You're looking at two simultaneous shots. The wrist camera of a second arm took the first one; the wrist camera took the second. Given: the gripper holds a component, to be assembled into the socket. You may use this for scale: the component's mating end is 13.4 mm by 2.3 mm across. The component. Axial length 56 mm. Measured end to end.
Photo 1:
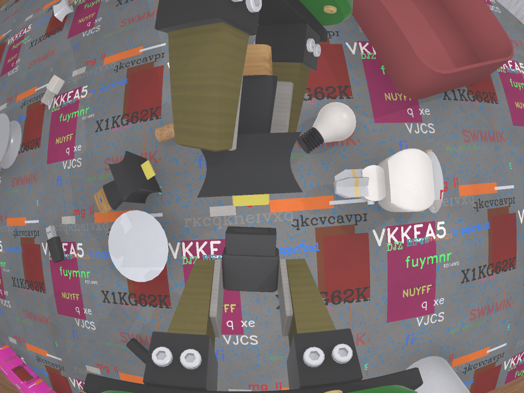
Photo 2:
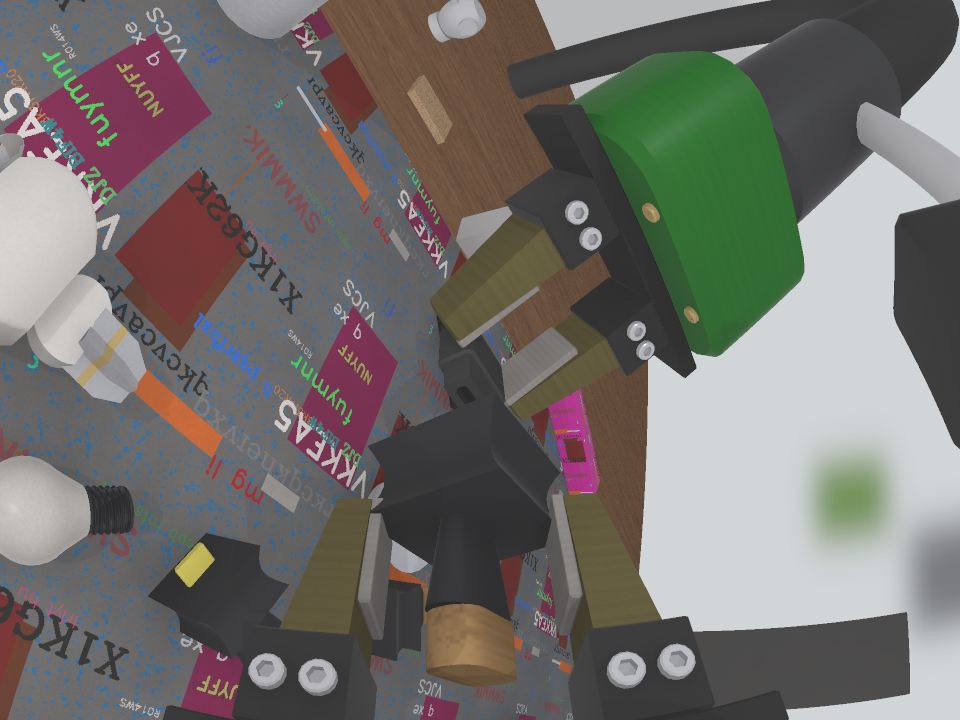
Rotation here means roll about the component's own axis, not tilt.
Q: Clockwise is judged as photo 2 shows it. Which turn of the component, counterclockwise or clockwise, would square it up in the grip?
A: Clockwise
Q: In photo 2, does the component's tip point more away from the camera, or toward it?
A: Away
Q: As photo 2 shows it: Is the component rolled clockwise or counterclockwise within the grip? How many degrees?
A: Counterclockwise, 31°
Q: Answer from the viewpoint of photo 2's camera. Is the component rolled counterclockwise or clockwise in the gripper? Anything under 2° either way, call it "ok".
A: Counterclockwise
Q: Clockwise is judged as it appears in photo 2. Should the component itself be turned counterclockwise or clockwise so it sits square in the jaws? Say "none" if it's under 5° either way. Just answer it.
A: Clockwise
